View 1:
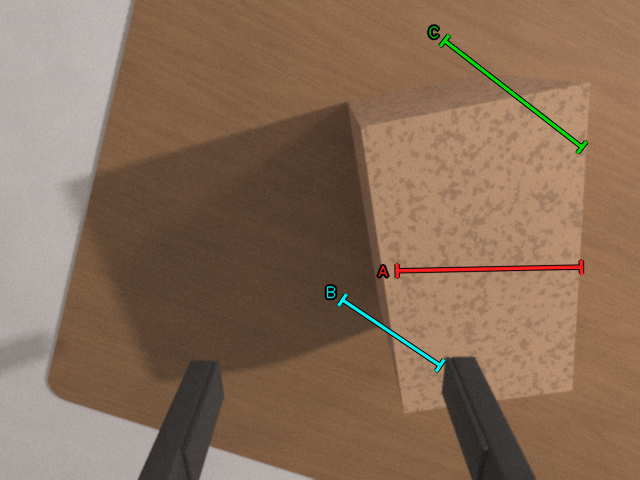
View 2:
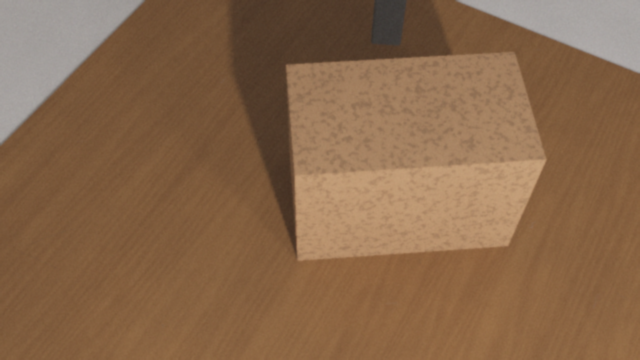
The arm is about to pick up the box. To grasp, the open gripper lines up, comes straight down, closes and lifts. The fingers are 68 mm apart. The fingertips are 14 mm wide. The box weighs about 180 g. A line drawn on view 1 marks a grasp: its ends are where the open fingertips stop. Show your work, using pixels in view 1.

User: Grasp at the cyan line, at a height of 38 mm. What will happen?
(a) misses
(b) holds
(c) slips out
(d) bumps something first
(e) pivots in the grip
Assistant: Open fingertips: (342, 299) and (440, 365)
Way in: clear.
The fingers overlap it by 49 mm from their tips.
They meet a corner or a slope.
That's too steep for friction to hold.
Answer: c
